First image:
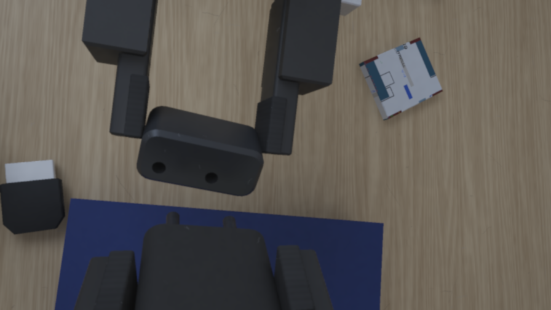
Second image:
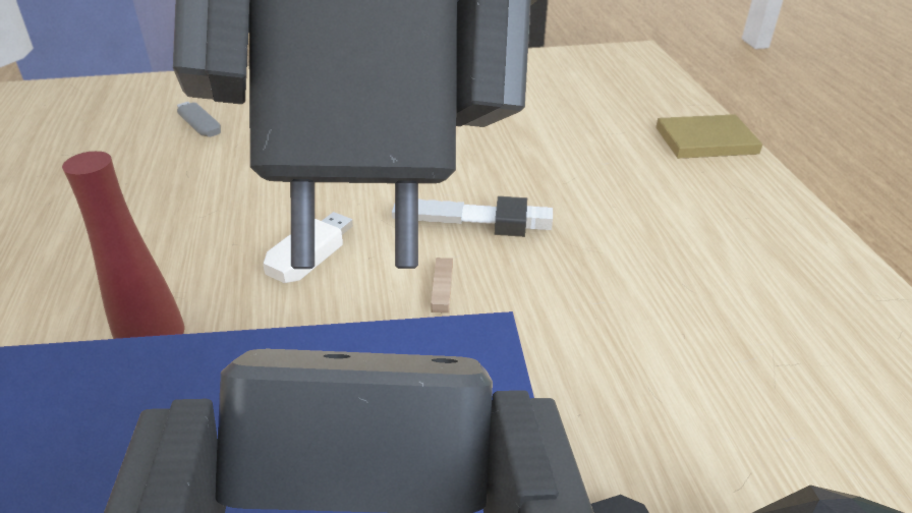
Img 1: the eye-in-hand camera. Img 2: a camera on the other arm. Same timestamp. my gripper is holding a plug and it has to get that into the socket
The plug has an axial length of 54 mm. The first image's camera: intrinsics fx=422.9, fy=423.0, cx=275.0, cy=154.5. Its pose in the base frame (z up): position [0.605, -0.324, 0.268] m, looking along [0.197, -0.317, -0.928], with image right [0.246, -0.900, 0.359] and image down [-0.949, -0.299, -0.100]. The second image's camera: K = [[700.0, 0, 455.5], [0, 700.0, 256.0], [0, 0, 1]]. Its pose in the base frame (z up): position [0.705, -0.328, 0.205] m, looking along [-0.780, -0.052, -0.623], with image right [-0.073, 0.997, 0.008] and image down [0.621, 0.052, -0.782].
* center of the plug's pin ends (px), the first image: x=201, y=217
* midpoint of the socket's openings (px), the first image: x=185, y=173
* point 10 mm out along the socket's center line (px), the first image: x=184, y=188
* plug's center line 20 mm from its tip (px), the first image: x=203, y=258
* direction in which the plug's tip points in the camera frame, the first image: [-0.19, -0.49, 0.85]
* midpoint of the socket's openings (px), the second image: x=391, y=358
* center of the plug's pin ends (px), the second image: x=355, y=268
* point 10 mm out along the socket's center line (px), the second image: x=393, y=302
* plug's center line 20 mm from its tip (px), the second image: x=355, y=160
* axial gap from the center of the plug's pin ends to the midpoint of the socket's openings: 15.3 mm
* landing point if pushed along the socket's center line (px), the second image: x=351, y=350
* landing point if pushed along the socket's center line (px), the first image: x=202, y=192
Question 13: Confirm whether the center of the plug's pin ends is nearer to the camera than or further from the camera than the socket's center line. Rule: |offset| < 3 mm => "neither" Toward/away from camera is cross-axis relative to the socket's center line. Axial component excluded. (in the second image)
further
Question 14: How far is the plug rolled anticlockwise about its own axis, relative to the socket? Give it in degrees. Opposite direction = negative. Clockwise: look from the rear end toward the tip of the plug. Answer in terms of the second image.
5
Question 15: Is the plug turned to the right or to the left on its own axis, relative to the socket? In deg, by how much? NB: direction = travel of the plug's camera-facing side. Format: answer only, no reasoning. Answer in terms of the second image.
5 degrees right
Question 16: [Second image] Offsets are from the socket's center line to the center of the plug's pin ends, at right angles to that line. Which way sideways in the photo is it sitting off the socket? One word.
left
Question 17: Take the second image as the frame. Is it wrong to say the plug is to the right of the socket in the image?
Yes
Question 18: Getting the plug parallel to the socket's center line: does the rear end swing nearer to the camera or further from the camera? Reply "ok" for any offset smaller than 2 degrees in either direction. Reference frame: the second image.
ok
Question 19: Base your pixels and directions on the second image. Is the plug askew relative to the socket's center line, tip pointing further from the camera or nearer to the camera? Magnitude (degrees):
1 degree further
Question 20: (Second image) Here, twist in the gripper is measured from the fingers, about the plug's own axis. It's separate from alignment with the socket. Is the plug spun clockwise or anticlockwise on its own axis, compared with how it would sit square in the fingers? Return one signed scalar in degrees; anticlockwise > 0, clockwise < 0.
-9
